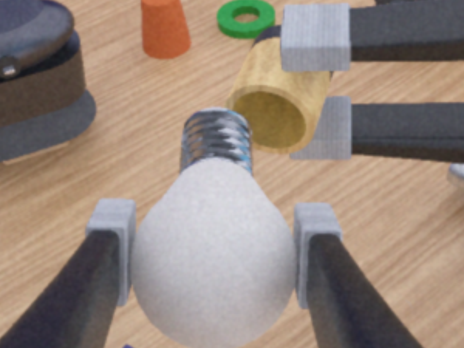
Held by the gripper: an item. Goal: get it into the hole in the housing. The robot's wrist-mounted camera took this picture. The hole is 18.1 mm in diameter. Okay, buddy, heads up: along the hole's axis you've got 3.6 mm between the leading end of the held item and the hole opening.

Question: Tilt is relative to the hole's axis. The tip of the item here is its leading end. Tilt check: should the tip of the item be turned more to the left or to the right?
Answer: right

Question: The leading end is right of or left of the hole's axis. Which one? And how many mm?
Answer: 10.3 mm left

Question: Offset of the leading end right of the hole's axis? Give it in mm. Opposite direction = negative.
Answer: -10.3

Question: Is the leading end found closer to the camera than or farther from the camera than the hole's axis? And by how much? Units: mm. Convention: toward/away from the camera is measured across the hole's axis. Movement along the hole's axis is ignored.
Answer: 6.4 mm farther
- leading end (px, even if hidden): [217, 130]
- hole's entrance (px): [268, 120]
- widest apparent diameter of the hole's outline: 77 px
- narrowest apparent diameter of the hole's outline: 53 px
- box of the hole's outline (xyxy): [232, 91, 306, 148]
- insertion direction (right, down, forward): [0.29, -0.65, 0.71]
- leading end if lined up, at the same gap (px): [264, 131]
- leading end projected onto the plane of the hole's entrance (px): [221, 120]
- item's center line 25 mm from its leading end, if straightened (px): [180, 210]
